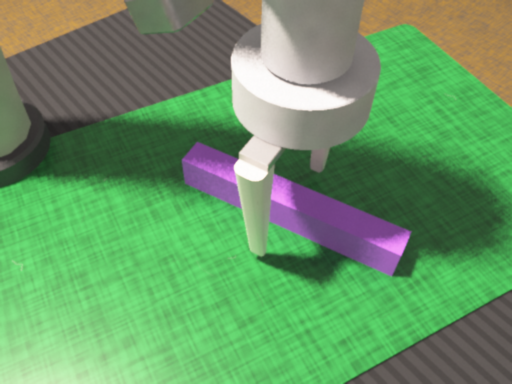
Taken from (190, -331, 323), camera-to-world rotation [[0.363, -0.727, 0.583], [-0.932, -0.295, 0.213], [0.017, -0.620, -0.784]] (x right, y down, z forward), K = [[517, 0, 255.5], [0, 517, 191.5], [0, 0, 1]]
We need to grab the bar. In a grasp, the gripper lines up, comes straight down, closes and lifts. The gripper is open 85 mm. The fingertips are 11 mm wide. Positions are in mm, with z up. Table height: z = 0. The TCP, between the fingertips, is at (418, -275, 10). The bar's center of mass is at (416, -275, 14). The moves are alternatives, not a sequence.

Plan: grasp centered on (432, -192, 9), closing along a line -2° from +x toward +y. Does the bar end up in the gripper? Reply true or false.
true

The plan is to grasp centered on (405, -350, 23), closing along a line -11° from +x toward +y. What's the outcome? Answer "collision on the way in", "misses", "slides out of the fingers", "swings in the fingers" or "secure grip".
secure grip

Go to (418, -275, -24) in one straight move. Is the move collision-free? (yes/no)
no
